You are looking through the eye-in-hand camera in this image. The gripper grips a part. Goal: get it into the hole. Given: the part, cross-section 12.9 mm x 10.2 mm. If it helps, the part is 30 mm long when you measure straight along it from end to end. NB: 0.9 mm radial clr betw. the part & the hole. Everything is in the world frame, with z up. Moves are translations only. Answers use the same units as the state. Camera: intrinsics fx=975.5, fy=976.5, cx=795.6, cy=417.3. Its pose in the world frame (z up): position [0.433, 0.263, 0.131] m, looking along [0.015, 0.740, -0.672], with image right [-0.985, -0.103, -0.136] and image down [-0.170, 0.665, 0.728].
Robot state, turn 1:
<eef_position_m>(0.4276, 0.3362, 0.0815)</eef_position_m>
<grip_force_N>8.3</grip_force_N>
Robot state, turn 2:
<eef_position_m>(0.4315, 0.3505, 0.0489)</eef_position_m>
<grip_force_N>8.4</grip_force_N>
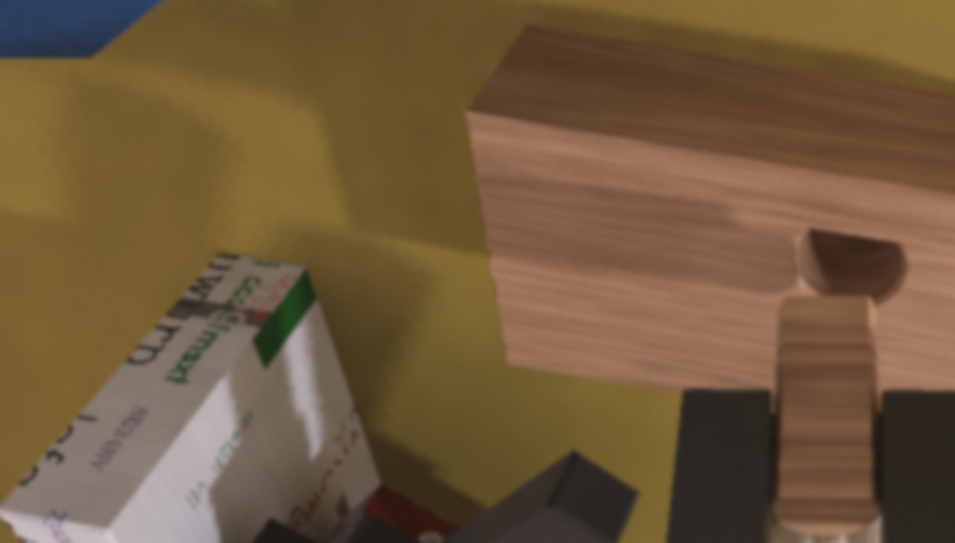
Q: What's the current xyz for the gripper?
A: (0.4315, 0.3505, 0.0489)
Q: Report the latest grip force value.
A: 8.4 N
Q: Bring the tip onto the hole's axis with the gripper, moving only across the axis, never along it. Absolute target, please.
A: (0.4297, 0.3485, 0.0489)
